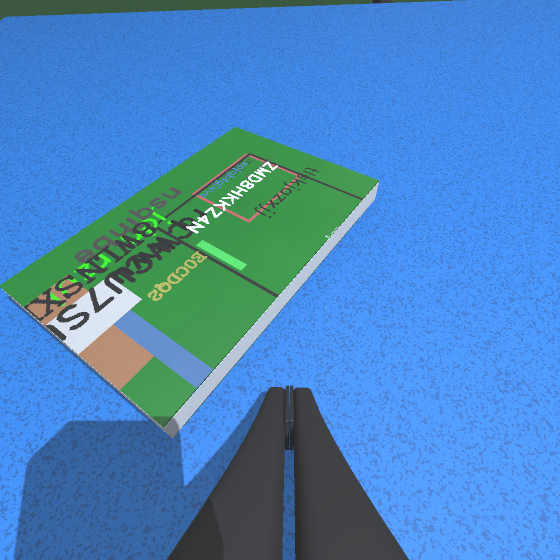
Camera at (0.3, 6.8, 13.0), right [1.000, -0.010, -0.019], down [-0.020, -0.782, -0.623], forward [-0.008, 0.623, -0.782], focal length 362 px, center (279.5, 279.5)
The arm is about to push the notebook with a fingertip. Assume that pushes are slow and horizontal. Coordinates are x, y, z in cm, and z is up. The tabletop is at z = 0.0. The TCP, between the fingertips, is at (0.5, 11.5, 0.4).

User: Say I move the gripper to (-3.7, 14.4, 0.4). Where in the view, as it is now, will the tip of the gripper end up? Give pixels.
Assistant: (184, 329)

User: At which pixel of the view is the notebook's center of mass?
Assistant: (213, 236)

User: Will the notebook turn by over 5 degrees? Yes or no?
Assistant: Yes
